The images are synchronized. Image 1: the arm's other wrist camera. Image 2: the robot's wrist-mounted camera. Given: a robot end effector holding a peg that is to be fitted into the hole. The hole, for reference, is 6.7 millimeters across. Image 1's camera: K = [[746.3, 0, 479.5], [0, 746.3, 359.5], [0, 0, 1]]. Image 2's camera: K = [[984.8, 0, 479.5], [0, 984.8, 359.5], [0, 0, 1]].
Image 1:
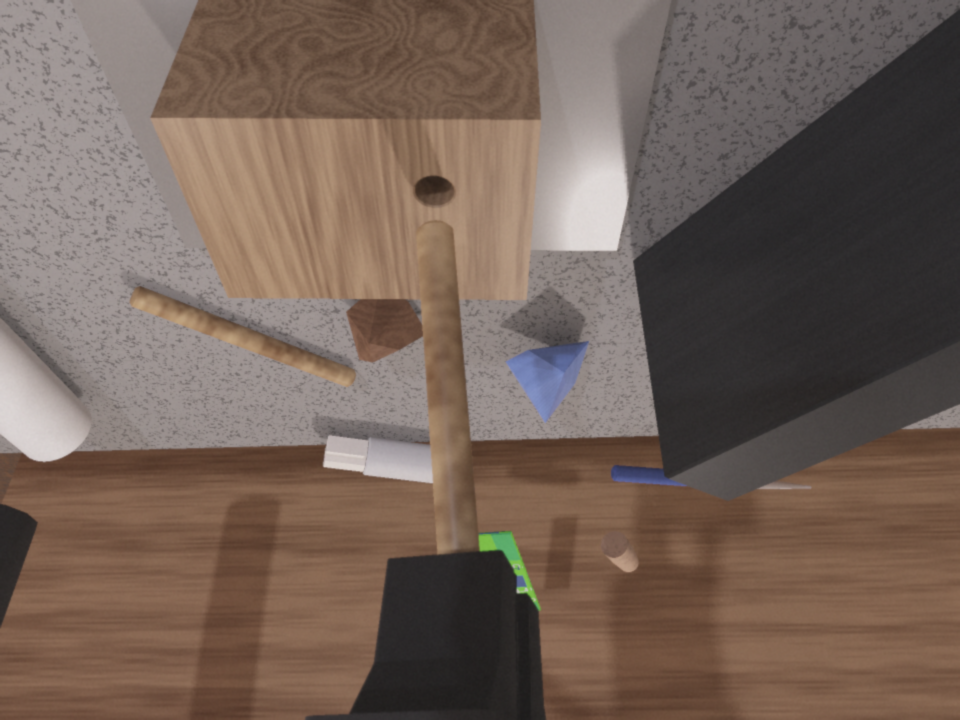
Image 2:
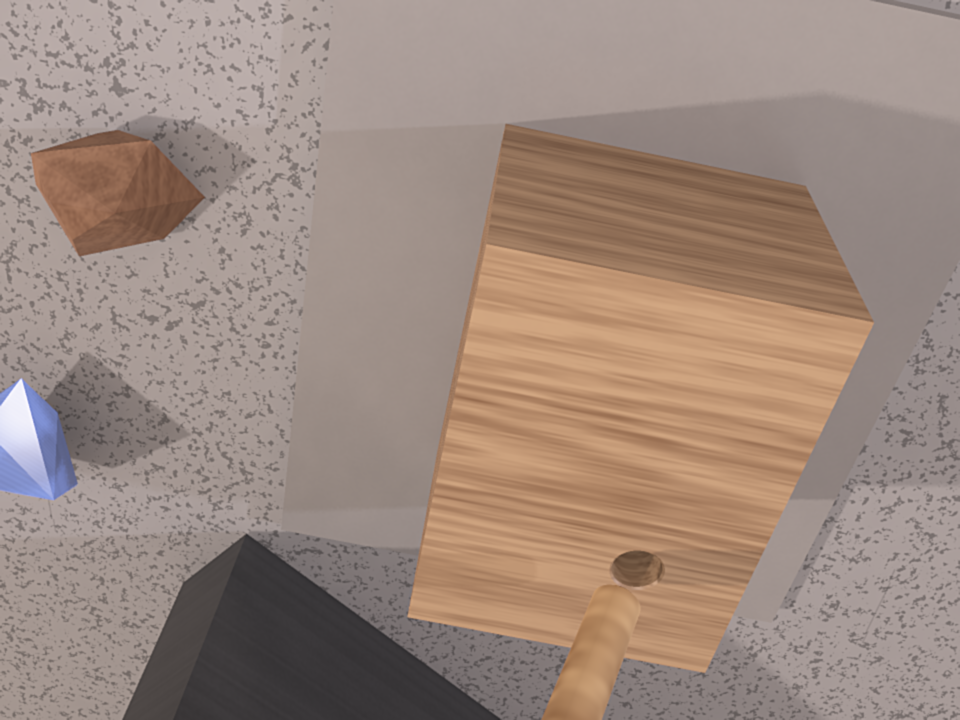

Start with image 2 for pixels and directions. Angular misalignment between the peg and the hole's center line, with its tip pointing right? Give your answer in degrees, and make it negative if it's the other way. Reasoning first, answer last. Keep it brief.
Tip at [618, 597]
10 mm back along its center line: [595, 657]
If it were straight, that would be at [621, 660]
The difference has a component of 26.2 px left
At about 8.38 px/mm, that's 26.2 / 8.38 = 3.1 mm
Its tail end leans asin(3.1 / 10) = 18° that way, so its tip points right
=> 18
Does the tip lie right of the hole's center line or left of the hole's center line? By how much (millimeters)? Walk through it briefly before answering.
Tip at [618, 597], hole at [636, 570]
Gap along the axis ≈ 5.4 mm
Pushed straight in, it lands at [616, 567]
Its miss has a component of 19.9 px left
Scale that way ≈ 7.6 px/mm
Offset = 19.9 / 7.6 = 2.6 mm
=> 2.6 mm left
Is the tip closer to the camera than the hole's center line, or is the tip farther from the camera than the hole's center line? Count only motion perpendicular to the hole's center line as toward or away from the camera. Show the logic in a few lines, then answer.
Image 2: tip at [618, 597], hole at [636, 570]
Image 1: tip at [434, 226], hole at [434, 192]
Let g be the gap along the axis, d the offset away from image 2's camera, and s the offset to the right in image 2
s ≈ -2.6 mm
In image 2 it looks 3.3 mm out along the axis: 0.71 g + 0.7 d + 0.01 s = 3.3
In image 1 it looks 5.7 mm out along the axis: 0.68 g - 0.29 d - 0.67 s = 5.7
Solving: g = 5.5 mm, d = -0.8 mm
=> Closer
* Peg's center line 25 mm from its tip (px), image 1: [445, 368]
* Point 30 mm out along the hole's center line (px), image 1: [425, 334]
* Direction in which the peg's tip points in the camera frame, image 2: [0.38, -0.54, 0.75]
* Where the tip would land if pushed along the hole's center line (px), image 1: [435, 203]
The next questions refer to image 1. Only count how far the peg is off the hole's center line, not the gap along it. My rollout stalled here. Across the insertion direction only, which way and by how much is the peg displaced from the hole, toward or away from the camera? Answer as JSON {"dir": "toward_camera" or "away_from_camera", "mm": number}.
{"dir": "away_from_camera", "mm": 2.7}
